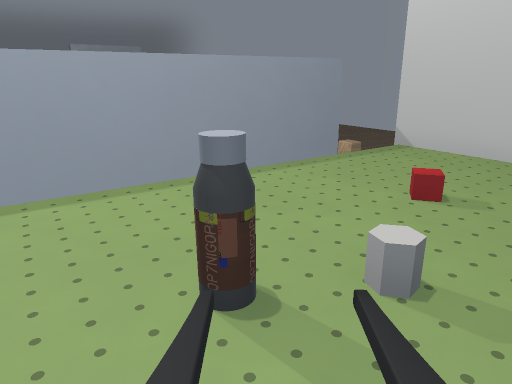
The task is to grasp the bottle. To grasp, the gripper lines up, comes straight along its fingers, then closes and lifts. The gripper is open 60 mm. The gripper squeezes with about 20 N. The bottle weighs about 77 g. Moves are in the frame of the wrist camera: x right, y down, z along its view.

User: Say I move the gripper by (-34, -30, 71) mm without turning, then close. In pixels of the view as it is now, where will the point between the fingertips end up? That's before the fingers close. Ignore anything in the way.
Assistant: (221, 216)

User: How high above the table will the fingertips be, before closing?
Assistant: 58 mm

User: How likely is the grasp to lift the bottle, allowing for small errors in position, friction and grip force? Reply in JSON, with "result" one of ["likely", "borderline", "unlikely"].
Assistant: {"result": "likely"}

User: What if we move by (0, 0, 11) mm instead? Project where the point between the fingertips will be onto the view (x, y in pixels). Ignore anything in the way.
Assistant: (281, 290)

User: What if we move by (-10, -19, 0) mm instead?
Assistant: (260, 253)
